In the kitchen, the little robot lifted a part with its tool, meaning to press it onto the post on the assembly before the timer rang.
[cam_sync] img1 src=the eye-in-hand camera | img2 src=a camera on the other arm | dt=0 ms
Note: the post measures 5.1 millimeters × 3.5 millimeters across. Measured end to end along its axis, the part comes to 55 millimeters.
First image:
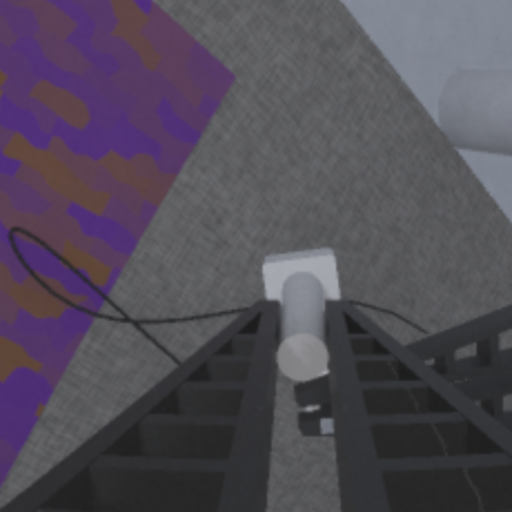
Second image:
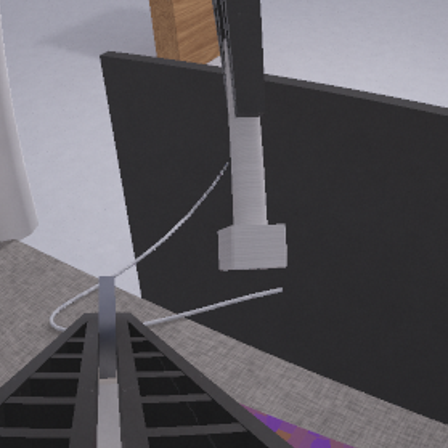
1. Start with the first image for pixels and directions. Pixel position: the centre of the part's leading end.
(302, 281)
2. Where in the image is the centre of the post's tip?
(332, 425)
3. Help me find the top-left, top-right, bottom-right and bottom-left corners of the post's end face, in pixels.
(320, 419), (344, 416), (345, 431), (321, 433)
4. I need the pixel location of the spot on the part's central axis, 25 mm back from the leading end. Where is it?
(302, 309)
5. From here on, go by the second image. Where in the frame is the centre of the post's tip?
(106, 275)
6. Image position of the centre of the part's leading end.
(251, 268)
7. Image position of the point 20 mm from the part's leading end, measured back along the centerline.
(248, 181)
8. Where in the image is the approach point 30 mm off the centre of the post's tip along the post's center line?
(104, 139)
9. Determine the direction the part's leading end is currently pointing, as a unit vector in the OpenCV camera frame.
[0.01, 0.98, -0.18]
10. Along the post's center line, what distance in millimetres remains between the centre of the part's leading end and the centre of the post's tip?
0.7 mm
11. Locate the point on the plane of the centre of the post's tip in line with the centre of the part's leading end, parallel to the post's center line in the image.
(252, 272)
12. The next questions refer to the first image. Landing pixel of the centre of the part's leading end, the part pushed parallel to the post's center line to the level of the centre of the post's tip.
(302, 280)
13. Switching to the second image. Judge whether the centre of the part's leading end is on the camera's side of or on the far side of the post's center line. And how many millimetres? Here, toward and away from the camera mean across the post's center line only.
7.2 mm to the far side
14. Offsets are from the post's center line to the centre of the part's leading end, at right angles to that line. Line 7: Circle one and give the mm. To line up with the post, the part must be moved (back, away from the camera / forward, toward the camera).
Forward, toward the camera, 7.2 mm
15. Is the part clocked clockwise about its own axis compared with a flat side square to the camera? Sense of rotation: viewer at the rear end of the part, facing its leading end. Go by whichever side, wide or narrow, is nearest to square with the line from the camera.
no
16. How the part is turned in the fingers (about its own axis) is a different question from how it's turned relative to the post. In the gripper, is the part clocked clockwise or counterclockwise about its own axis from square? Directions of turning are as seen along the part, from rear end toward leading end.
counterclockwise
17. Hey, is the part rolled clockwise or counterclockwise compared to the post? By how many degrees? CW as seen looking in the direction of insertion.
2° counterclockwise
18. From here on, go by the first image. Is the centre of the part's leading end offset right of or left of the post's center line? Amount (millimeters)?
4.3 mm left
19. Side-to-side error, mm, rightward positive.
-4.3 mm
